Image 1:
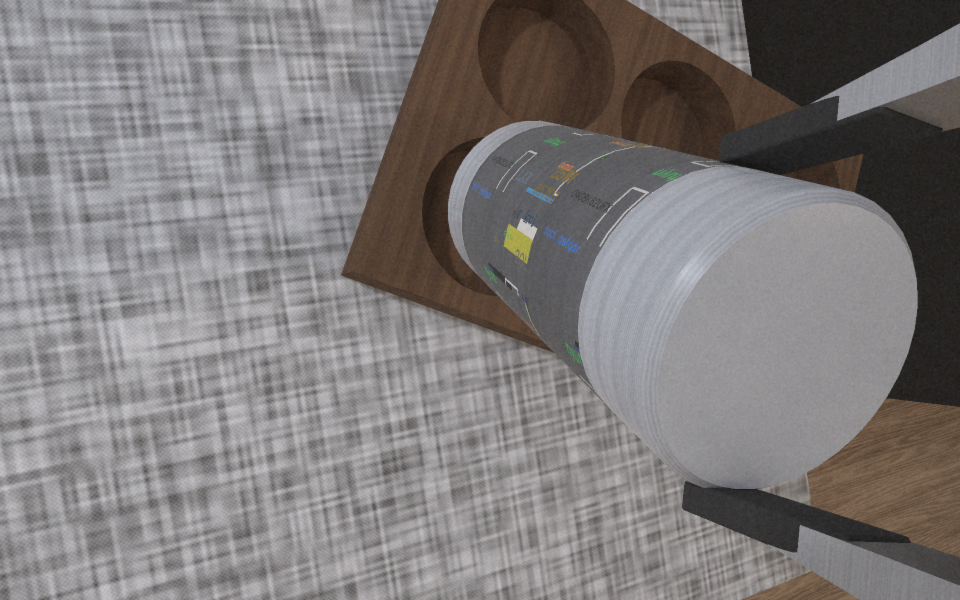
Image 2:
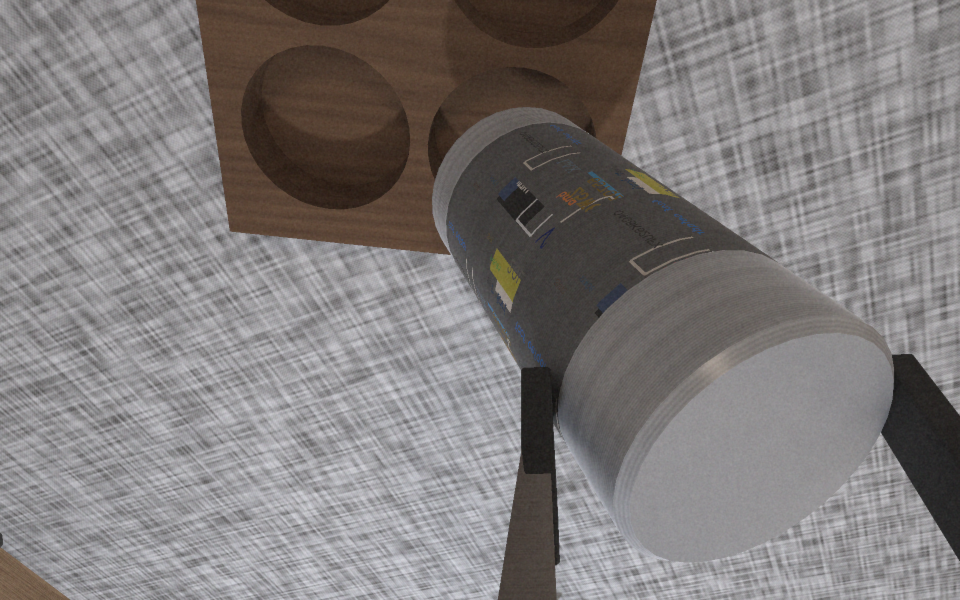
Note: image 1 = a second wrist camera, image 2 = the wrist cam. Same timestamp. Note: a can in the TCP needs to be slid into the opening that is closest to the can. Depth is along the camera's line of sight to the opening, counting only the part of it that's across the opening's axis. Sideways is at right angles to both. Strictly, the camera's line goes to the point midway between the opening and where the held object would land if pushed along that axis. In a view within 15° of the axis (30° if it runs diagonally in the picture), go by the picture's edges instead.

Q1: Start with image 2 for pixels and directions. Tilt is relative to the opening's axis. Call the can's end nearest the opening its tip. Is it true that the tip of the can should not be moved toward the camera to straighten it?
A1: No
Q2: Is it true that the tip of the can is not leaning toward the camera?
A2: Yes
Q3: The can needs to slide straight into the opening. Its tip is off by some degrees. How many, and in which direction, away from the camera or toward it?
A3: 3 degrees, away from the camera.
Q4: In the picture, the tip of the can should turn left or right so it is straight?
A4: right
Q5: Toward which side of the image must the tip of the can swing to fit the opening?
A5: Right
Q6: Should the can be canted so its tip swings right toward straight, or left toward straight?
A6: Right
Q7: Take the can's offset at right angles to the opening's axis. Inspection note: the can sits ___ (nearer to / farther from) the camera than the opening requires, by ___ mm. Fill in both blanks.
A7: Farther from, 1.7 mm
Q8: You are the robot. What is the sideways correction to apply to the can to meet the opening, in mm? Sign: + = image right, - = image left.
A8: -1.3 mm
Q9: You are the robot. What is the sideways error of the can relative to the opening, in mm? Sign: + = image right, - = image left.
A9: +1.3 mm
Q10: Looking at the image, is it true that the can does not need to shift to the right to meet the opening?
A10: Yes
